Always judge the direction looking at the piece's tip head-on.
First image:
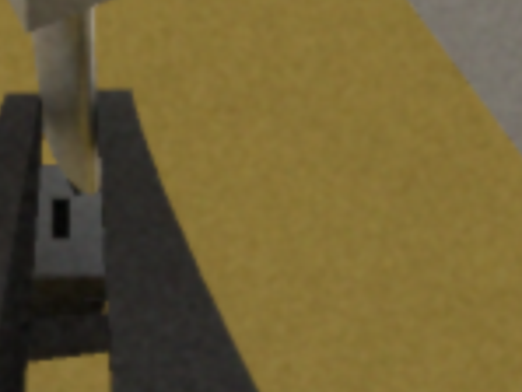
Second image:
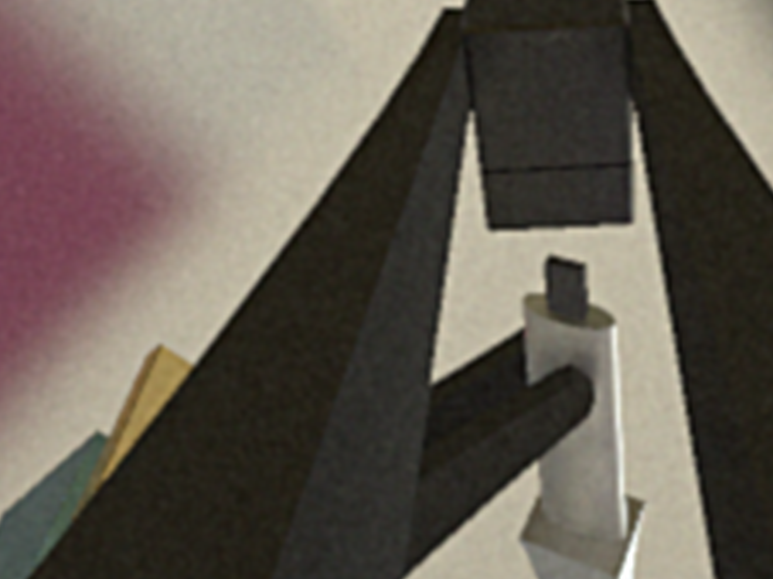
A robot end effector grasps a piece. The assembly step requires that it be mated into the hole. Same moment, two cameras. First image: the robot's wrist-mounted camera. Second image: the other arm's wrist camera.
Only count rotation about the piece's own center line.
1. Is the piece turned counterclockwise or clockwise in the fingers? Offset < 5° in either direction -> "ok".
clockwise
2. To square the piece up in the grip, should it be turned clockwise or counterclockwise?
counterclockwise
